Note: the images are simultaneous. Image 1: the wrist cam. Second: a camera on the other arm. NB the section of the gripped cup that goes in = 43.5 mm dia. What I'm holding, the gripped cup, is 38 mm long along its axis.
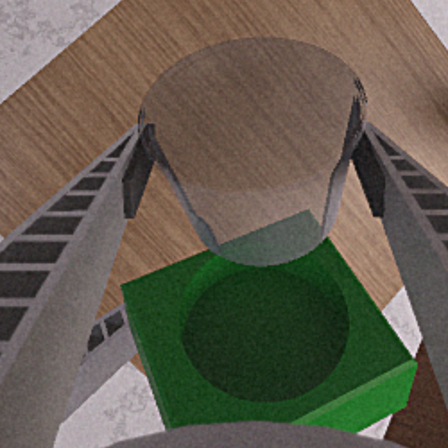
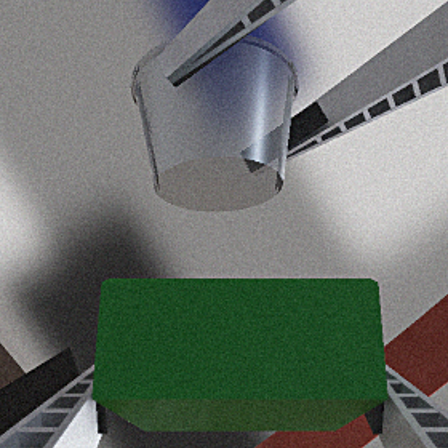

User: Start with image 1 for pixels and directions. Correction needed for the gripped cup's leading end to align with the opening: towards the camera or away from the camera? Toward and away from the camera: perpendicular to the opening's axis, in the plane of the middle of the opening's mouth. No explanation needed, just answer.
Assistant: Towards
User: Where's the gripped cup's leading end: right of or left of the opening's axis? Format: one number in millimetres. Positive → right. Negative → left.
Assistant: -0.1
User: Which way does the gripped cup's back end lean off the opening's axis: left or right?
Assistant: Left
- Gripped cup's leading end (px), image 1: (263, 201)
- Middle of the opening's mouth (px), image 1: (263, 314)
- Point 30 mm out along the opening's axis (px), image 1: (263, 258)
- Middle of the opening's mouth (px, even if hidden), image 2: (236, 321)
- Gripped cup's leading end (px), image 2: (218, 187)
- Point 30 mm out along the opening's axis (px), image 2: (236, 232)
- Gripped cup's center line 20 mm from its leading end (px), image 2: (216, 134)
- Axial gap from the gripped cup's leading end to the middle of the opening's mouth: 48.1 mm
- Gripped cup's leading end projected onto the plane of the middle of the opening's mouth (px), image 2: (217, 324)
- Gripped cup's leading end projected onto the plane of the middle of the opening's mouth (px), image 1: (263, 295)
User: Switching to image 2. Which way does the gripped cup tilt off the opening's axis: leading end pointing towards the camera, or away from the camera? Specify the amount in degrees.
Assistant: 5° away
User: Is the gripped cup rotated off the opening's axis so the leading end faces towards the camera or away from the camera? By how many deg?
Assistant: 5° away
